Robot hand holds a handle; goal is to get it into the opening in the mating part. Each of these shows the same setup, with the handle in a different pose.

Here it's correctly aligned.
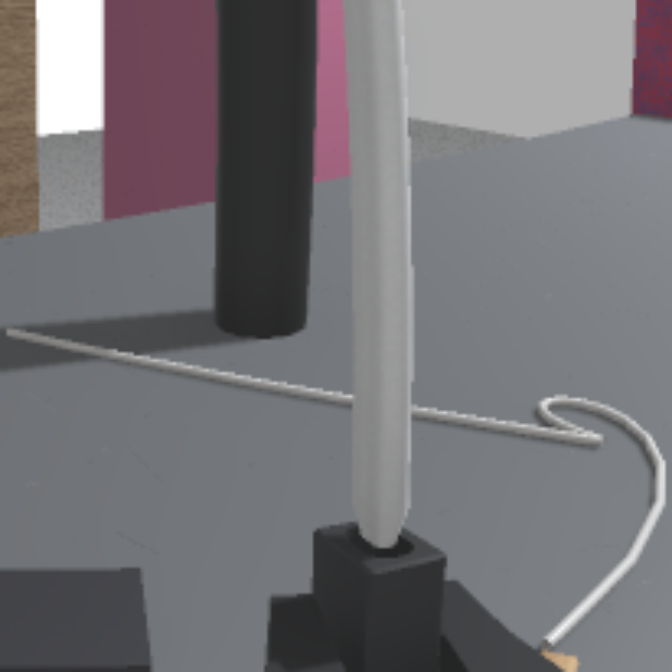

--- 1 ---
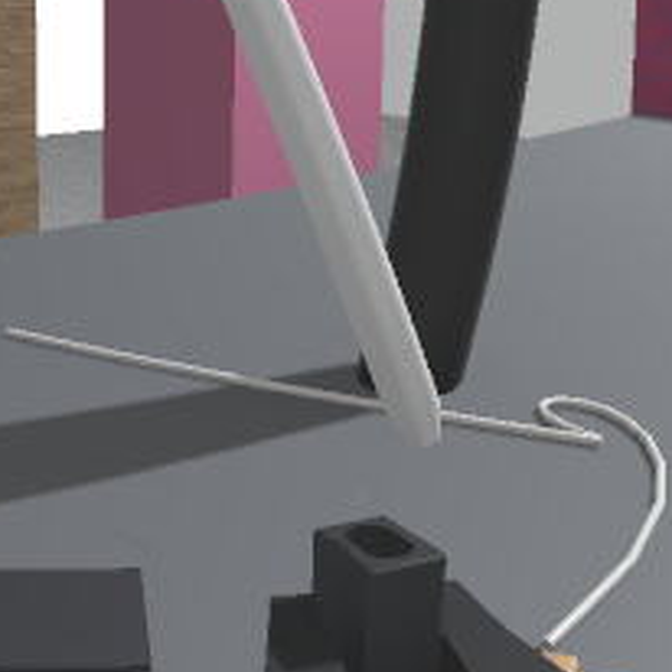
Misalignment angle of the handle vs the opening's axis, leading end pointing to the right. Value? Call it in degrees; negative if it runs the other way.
+18.5
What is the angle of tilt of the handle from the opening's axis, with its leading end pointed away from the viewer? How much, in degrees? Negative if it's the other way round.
+12.0
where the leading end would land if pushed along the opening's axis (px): (419,526)

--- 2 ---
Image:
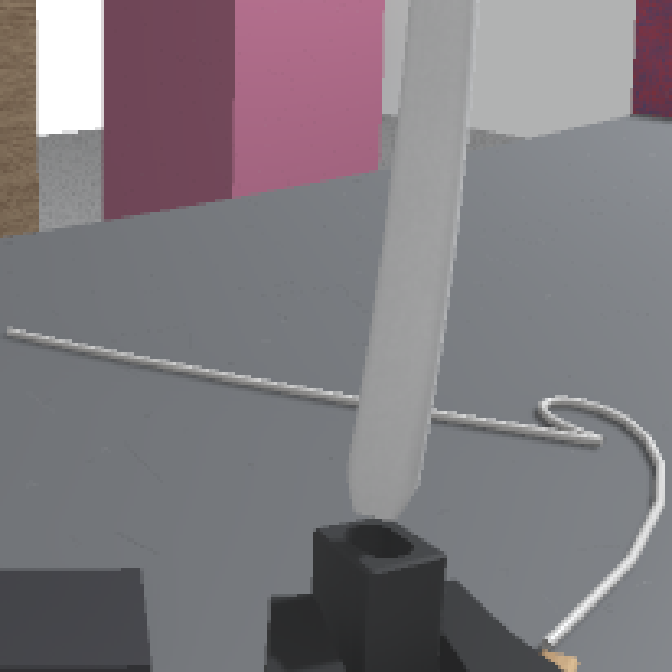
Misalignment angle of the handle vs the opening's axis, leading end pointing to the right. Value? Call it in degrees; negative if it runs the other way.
-8.7
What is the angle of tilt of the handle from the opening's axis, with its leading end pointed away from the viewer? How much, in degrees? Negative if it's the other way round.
-8.8
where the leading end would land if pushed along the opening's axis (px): (374,540)

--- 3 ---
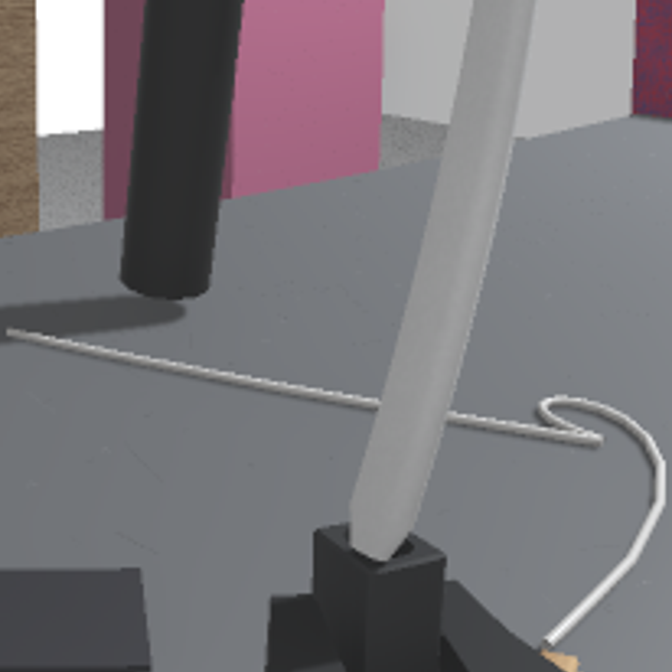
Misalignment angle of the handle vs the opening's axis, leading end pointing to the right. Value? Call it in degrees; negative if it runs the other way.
-15.1
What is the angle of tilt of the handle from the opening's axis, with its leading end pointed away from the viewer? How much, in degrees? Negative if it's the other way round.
-8.3
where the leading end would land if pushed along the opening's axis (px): (369,557)

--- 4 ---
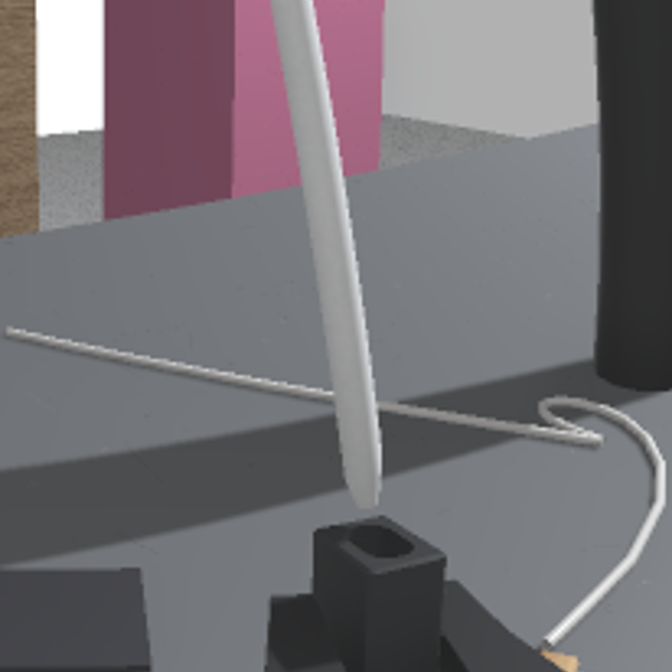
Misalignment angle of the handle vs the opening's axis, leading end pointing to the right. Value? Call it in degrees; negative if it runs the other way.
+7.4
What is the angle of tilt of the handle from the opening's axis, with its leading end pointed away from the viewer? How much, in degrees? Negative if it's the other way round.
+4.1
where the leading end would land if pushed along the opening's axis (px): (367,527)

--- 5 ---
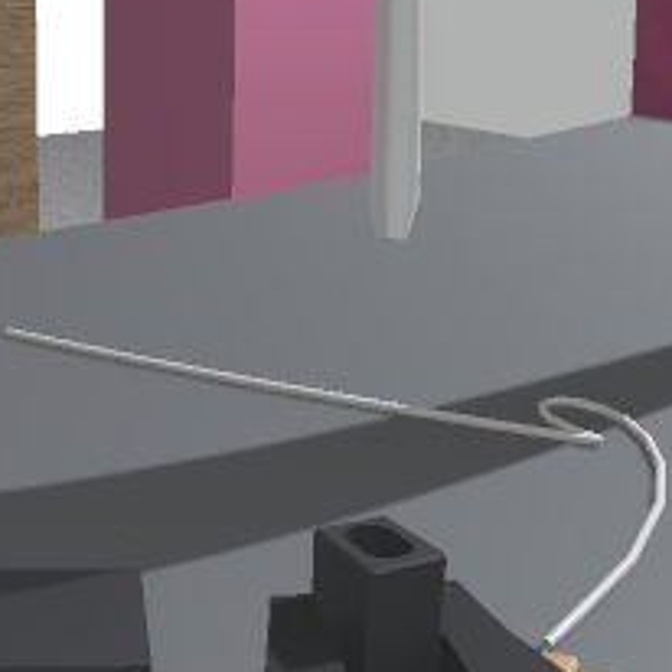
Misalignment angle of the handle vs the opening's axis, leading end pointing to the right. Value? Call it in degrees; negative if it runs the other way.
-4.1
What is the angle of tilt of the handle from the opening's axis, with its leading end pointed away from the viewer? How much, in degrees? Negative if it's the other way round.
-6.1
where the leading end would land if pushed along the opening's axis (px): (388,531)

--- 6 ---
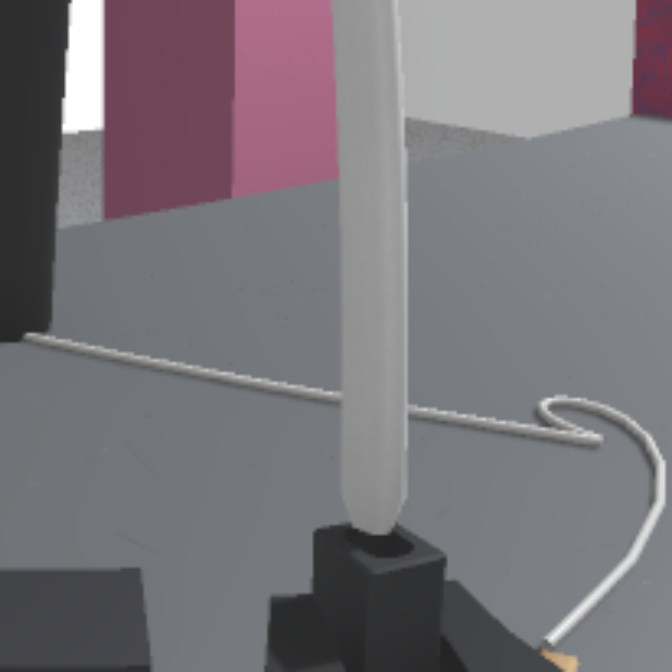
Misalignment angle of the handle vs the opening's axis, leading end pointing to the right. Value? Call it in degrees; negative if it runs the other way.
0.0
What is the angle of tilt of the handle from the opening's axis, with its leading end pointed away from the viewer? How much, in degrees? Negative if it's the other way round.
0.0
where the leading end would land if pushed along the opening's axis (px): (371,530)
